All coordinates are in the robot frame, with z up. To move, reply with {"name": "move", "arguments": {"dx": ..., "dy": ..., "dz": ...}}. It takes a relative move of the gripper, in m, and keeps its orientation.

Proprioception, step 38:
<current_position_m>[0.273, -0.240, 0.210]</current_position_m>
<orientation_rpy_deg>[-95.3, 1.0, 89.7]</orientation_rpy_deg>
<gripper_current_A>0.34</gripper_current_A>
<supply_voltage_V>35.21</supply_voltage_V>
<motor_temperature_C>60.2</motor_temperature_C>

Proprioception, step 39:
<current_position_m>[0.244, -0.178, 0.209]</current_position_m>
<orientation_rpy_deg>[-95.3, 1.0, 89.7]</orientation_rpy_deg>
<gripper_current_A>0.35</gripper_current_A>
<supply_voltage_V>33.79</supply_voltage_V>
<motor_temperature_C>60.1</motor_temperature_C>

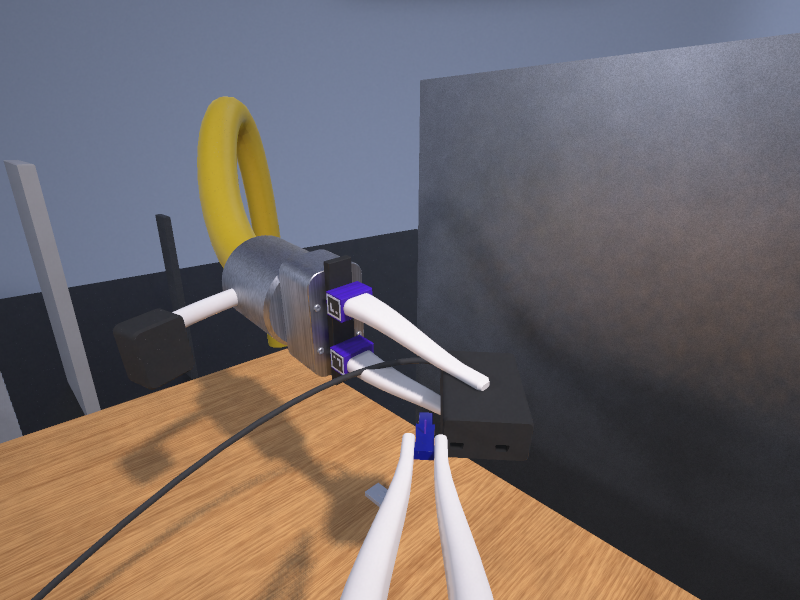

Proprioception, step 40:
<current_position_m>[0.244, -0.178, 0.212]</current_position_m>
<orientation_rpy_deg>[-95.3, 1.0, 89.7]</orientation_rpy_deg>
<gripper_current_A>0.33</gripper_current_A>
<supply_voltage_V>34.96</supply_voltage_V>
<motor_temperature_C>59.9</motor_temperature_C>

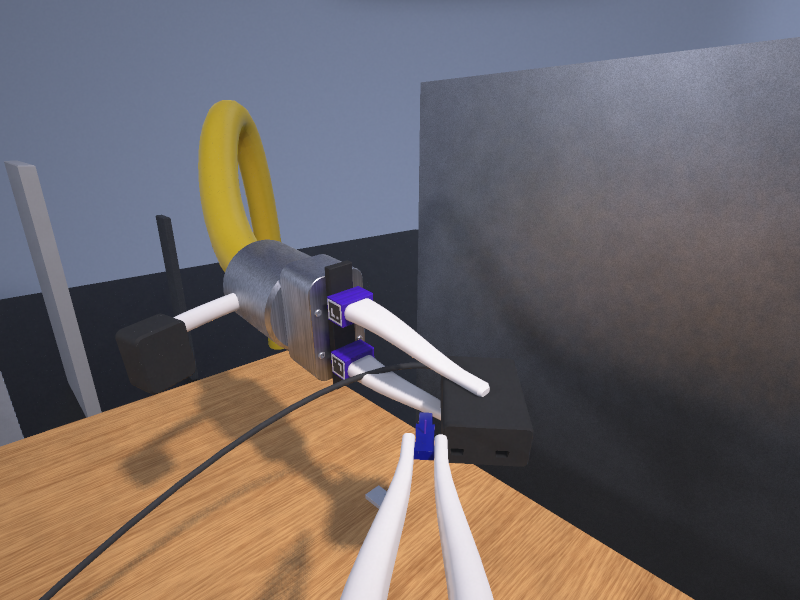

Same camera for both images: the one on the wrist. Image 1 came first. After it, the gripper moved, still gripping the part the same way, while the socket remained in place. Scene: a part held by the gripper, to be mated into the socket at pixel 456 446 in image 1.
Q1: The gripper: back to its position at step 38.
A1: {"name": "move", "arguments": {"dx": 0.029, "dy": -0.062, "dz": -0.002}}
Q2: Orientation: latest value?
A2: [-95.3, 1.0, 89.7]
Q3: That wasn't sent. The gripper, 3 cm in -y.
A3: {"name": "move", "arguments": {"dx": 0.000, "dy": -0.030, "dz": 0.000}}
